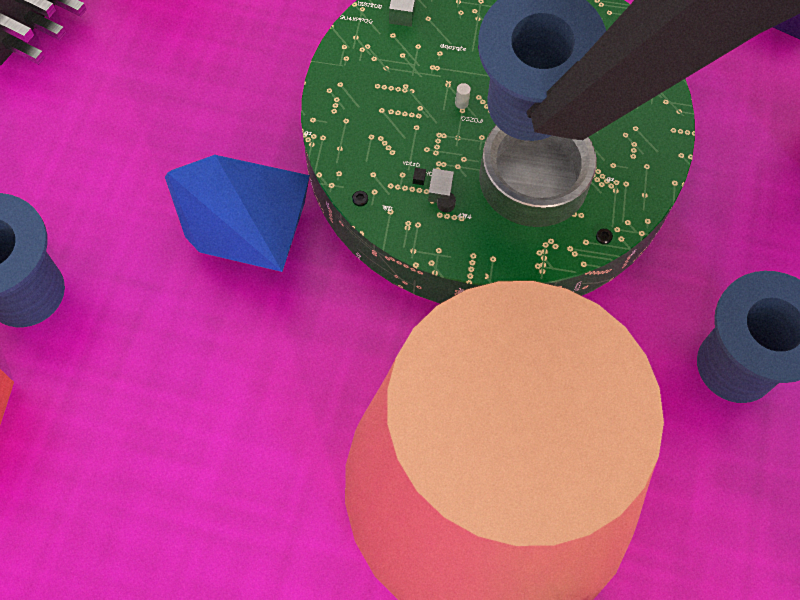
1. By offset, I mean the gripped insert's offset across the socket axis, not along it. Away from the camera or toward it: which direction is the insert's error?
Away from the camera.
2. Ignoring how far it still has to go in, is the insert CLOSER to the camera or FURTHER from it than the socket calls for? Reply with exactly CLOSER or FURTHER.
FURTHER
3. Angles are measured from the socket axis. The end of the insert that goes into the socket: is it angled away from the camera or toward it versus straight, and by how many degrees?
Away from the camera, 7.9°
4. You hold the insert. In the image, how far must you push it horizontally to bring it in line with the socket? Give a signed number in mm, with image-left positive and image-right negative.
-6.9 mm
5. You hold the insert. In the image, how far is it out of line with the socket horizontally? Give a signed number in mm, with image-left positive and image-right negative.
+6.9 mm
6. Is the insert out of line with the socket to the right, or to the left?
left
